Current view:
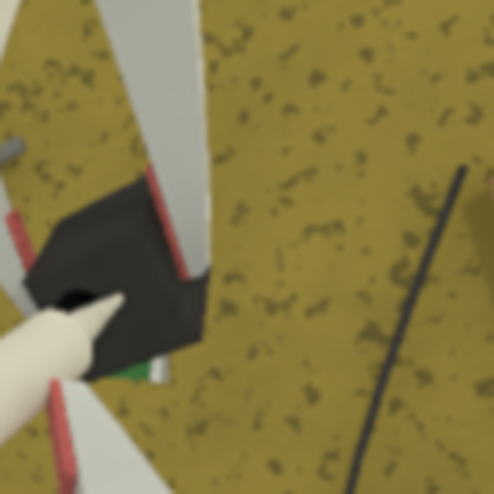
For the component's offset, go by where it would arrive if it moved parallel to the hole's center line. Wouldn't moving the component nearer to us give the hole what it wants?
No
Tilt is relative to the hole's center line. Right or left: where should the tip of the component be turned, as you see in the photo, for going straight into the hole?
left
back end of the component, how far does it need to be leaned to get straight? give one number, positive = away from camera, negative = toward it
-4°
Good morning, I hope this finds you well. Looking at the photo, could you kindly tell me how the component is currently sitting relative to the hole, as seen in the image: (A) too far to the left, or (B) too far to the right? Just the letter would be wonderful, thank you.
B
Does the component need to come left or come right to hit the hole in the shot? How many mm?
Left, 7.6 mm
